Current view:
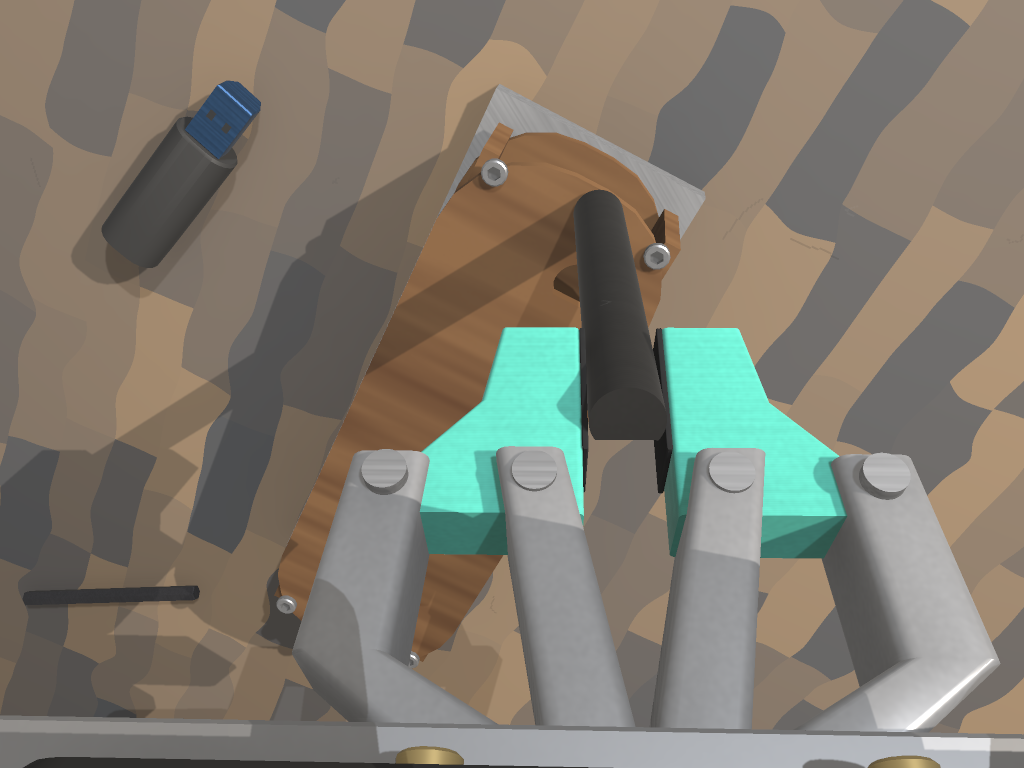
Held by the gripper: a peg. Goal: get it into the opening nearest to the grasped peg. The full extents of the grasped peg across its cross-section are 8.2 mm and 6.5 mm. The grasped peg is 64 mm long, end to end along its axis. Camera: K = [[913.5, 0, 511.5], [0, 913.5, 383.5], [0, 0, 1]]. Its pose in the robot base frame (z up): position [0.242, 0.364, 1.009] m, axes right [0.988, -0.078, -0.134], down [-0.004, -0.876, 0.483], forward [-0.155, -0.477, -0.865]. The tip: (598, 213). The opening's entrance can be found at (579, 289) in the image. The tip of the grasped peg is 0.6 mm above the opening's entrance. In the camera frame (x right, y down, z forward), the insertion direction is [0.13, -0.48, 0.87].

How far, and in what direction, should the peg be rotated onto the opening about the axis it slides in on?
26.4 degrees clockwise
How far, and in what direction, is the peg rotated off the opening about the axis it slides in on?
26.4 degrees counterclockwise
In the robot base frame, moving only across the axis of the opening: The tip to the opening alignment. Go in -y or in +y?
-y
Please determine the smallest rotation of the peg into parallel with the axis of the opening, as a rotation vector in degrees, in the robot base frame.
[-1, -6, 0]
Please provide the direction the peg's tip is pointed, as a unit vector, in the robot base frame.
[-0.10, 0.02, -0.99]
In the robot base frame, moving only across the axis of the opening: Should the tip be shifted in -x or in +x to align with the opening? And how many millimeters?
-x, 3.8 mm
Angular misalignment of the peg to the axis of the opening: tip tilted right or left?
Left
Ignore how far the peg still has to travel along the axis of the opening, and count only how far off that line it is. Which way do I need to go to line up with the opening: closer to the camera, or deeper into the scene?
Deeper into the scene.
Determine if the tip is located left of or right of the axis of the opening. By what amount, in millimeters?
Right, 1.0 mm
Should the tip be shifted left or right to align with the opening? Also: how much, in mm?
Left, 1.0 mm
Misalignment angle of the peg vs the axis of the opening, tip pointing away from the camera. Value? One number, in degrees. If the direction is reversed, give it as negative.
-0.3
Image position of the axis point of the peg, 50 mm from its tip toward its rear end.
(618, 357)
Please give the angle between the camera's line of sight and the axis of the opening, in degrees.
23.4°
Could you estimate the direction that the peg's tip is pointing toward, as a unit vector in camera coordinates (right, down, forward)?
[0.03, -0.50, 0.86]
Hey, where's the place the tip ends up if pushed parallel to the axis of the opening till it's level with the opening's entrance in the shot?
(598, 212)
